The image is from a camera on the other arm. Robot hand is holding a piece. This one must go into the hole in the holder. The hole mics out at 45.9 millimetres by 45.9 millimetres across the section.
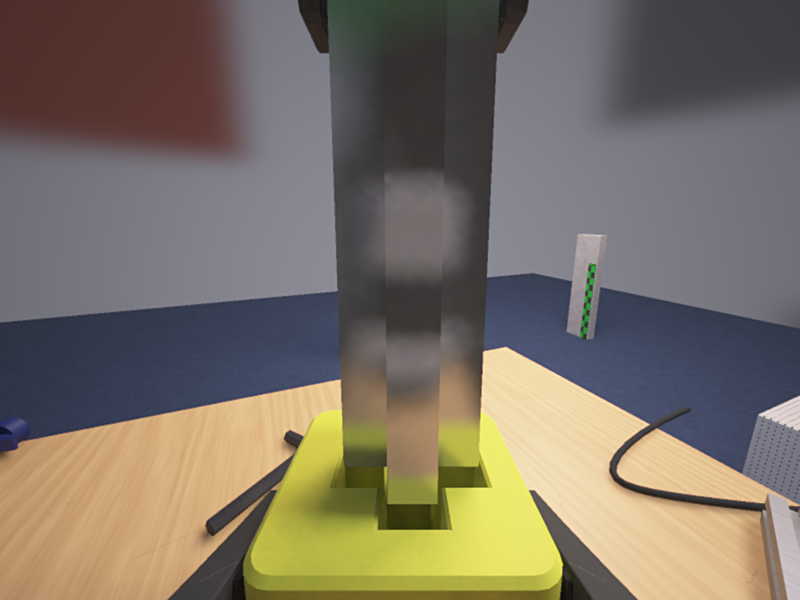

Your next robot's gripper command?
It's lined up and straight, so push it straight in.

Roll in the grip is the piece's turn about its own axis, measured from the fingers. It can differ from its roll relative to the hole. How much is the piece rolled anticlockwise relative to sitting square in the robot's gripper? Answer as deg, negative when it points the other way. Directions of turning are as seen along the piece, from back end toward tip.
0

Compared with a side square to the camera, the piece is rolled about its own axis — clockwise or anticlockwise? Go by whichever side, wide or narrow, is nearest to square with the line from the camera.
anticlockwise
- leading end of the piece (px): (410, 455)
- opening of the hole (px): (410, 464)
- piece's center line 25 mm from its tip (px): (410, 382)
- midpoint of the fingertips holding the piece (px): (412, 40)
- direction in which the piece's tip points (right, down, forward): [0.00, 0.99, 0.17]
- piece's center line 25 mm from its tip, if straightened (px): (410, 382)
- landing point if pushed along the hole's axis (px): (410, 464)
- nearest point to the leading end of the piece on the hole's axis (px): (410, 455)
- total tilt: 0°
